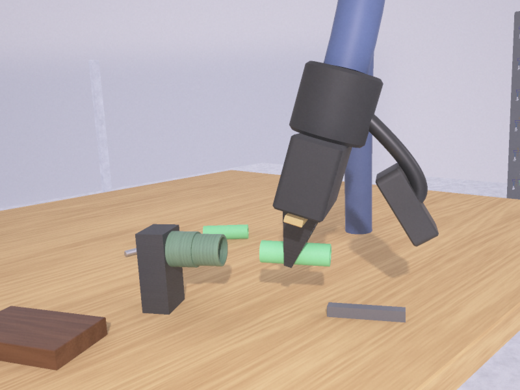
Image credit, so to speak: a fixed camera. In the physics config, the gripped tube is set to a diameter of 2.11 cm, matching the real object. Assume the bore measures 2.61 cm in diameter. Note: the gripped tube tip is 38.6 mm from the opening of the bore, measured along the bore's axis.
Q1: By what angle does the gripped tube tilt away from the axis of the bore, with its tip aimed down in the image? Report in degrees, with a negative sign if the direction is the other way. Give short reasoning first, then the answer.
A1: Tip at [261, 251]
50 mm back along its center line: [314, 254]
If it were straight, that would be at [313, 252]
The difference has a component of 1.5 px down in the image
At about 1.08 px/mm, that's 1.5 / 1.08 = 1.4 mm
Its tail end leans asin(1.4 / 50) = 2° that way, so its tip points up in the image
Answer: -2
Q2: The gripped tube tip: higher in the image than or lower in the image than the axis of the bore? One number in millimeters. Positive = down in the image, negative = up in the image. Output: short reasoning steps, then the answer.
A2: Tip at [261, 251], bore at [222, 250]
Gap along the axis ≈ 38.6 mm
Pushed straight in, it lands at [222, 250]
Its miss has a component of 0.2 px up in the image
Scale that way ≈ 1.04 px/mm
Offset = 0.2 / 1.04 = 0.2 mm
Answer: -0.2
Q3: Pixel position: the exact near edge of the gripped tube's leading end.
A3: [259, 251]
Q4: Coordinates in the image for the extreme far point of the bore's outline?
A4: [227, 250]
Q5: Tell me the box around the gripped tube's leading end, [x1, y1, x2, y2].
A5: [259, 240, 263, 262]
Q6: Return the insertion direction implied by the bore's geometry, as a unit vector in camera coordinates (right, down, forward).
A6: [-0.97, 0.00, 0.24]
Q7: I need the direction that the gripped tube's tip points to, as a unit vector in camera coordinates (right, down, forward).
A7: [-0.98, -0.04, 0.19]
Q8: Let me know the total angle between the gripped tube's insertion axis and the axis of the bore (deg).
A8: 4
